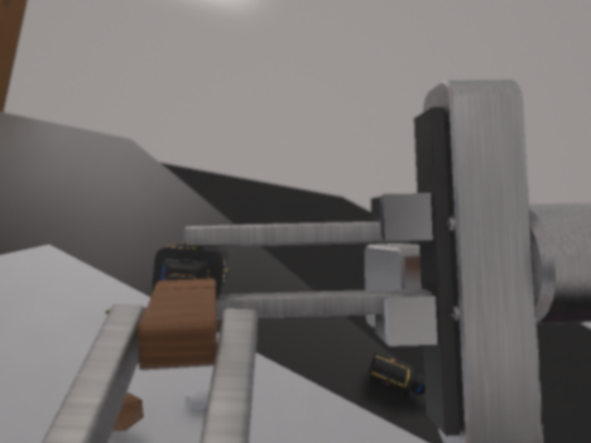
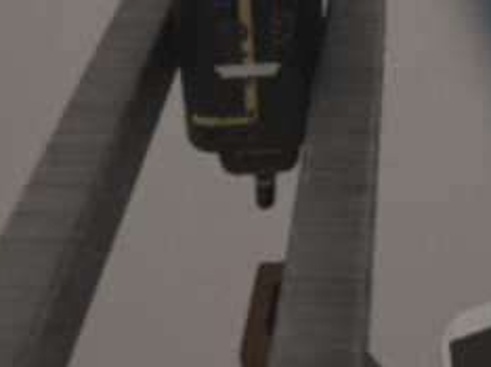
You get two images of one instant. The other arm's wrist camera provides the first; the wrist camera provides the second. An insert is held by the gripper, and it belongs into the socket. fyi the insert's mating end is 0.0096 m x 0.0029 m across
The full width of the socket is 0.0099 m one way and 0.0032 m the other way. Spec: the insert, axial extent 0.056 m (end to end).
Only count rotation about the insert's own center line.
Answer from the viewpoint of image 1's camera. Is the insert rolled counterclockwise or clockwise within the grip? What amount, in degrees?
6° clockwise
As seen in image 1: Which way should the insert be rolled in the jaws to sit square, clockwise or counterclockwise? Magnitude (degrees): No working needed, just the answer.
6° counterclockwise
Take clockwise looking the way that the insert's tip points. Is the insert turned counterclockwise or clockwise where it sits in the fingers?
Counterclockwise
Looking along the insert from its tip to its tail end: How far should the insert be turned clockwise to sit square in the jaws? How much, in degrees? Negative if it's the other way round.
-6
